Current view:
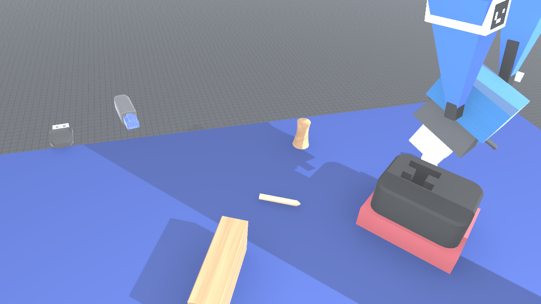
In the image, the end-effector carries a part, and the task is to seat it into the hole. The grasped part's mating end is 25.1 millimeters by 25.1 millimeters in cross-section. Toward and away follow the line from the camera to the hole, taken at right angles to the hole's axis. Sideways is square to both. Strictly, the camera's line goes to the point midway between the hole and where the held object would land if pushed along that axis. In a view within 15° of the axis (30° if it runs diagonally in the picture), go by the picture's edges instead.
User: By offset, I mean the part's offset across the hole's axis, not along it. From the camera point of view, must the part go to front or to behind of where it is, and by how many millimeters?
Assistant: To behind, 8.9 mm
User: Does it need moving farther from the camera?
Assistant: Yes.
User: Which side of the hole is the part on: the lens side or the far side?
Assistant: the lens side
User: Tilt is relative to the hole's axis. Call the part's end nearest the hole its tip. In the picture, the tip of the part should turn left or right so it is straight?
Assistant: right
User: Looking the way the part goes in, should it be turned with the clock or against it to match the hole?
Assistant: Against it
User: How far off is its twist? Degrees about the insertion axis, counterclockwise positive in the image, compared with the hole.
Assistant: -9.2
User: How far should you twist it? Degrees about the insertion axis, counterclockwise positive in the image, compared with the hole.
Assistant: +9.2
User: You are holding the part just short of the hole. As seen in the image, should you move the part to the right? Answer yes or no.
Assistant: Yes
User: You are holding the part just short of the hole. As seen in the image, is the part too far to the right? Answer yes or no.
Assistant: No
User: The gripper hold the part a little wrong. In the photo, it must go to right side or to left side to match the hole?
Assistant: Right side
